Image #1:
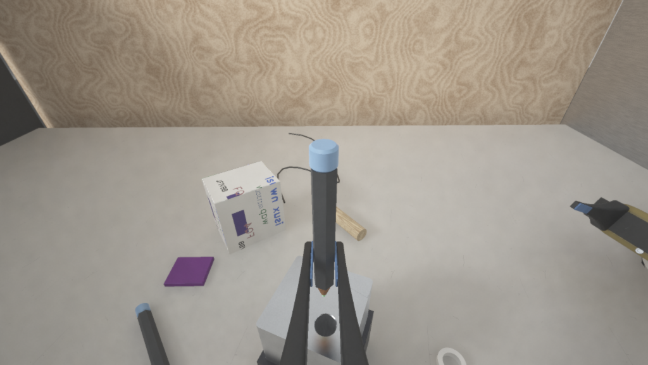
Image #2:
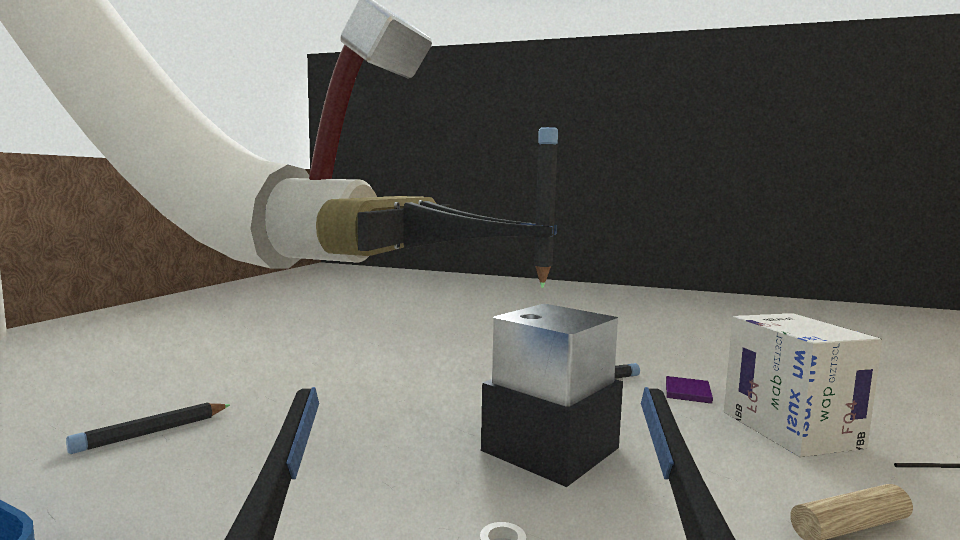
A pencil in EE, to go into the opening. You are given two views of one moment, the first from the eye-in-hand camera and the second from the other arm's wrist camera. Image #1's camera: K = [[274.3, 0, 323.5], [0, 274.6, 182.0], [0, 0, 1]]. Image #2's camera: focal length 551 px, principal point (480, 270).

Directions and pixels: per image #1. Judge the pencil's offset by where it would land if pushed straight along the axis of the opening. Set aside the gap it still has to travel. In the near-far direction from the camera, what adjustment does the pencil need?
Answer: Move it nearer the camera.

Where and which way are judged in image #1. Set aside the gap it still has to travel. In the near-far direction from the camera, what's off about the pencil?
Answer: It's too far from the camera.
